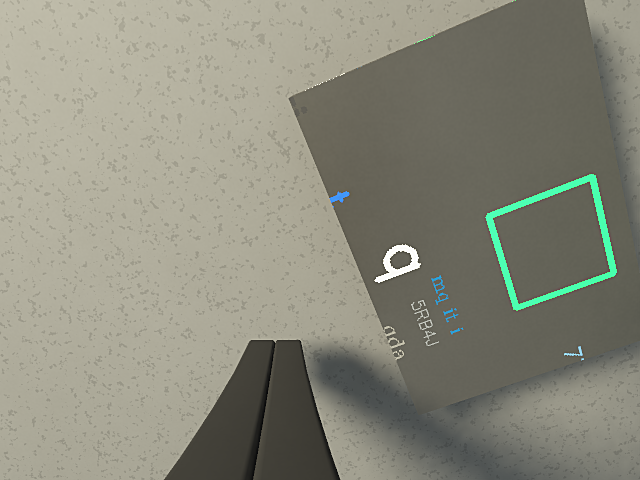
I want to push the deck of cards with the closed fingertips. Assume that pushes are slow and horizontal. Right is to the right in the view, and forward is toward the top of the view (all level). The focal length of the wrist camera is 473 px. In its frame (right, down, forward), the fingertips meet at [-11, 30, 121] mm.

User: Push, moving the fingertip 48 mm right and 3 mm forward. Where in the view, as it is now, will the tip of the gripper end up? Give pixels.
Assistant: [465, 347]

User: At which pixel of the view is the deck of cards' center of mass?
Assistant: [474, 217]

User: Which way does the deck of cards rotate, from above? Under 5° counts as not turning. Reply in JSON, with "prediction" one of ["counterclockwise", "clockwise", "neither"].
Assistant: {"prediction": "counterclockwise"}
